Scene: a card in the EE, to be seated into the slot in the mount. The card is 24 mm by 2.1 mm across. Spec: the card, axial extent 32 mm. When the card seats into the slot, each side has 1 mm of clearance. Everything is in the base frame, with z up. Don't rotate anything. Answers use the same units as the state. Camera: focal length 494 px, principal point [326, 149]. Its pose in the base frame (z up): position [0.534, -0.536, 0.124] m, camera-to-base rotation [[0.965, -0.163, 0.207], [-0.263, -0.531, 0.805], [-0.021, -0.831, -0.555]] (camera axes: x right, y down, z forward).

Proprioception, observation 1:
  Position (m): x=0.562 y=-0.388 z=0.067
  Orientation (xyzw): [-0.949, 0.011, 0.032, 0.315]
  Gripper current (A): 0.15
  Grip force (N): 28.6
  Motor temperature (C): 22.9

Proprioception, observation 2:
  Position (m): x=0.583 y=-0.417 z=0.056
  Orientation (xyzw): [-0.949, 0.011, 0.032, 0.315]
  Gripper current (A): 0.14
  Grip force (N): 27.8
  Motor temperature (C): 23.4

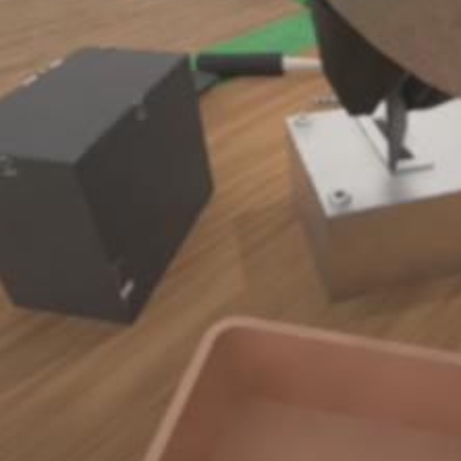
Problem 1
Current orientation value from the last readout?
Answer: [-0.949, 0.011, 0.032, 0.315]

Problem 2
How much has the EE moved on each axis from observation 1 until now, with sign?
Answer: x=0.021 y=-0.029 z=-0.011

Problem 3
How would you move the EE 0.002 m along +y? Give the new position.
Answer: x=0.583 y=-0.415 z=0.056
